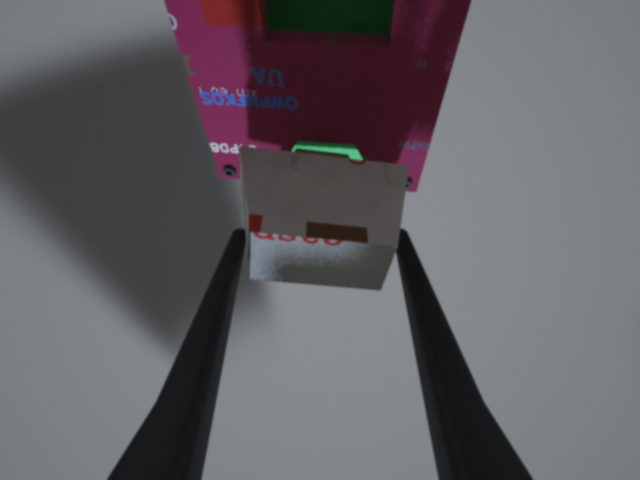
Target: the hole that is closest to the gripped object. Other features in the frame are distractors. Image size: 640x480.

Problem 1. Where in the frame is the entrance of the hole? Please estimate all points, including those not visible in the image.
(325,157)
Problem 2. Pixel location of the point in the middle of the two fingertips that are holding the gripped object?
(320,233)
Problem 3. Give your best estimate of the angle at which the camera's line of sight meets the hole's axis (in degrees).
43
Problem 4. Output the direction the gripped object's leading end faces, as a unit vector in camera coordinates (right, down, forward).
[0.00, -0.69, 0.72]
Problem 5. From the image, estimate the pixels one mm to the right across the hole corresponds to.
2.5
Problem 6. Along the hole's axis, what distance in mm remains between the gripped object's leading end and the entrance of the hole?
2.1 mm
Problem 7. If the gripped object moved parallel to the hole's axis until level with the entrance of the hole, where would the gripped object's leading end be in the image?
(321,159)
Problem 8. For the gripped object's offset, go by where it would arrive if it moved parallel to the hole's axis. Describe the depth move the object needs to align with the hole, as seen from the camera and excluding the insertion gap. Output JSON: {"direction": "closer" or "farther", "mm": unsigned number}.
{"direction": "closer", "mm": 1.4}
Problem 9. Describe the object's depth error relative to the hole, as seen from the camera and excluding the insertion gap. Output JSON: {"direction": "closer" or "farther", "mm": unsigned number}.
{"direction": "farther", "mm": 1.4}
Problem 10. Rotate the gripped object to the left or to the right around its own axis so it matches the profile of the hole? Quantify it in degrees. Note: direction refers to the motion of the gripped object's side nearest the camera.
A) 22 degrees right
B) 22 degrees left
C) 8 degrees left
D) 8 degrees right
C
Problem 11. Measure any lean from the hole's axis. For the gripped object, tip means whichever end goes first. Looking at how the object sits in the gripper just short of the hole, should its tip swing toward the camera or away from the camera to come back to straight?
Its tip should swing 12° toward the camera.
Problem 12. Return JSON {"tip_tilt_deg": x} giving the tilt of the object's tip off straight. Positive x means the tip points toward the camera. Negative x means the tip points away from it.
{"tip_tilt_deg": -12}
